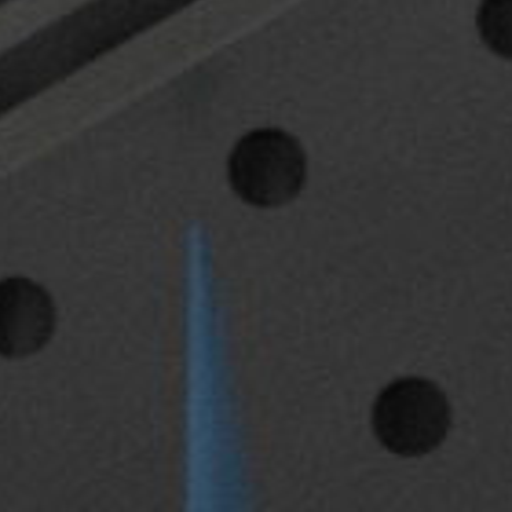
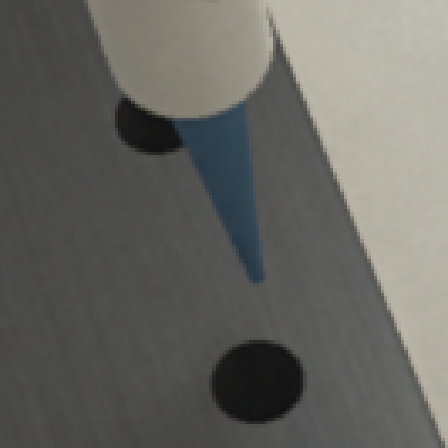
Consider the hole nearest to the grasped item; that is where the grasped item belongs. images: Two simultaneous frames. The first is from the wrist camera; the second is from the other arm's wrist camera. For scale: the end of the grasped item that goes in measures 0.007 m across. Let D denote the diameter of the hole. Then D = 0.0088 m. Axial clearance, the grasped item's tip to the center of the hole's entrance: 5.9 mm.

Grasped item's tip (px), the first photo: x=199, y=231
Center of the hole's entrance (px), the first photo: x=267, y=167
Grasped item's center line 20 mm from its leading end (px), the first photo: x=216, y=471
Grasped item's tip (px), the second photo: x=256, y=276
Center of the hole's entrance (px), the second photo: x=257, y=381
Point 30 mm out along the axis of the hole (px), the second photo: x=207, y=200
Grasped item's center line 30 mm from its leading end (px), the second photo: x=201, y=84
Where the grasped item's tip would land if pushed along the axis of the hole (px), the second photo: x=264, y=309
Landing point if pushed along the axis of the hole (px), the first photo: x=197, y=177

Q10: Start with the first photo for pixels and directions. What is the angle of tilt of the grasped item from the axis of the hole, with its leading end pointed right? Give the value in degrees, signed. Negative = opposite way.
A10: -2

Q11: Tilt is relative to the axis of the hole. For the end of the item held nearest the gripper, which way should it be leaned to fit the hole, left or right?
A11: left

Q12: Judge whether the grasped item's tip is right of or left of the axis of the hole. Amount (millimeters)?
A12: Left, 7.6 mm

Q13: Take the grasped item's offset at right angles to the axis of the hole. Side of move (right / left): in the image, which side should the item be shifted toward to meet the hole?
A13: Right

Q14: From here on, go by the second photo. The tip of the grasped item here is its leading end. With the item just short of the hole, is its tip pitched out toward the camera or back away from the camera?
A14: Back away from the camera

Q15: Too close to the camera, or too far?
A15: Too far.

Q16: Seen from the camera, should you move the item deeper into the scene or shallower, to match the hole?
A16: Shallower

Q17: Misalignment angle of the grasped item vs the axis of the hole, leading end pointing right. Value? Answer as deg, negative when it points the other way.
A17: 1
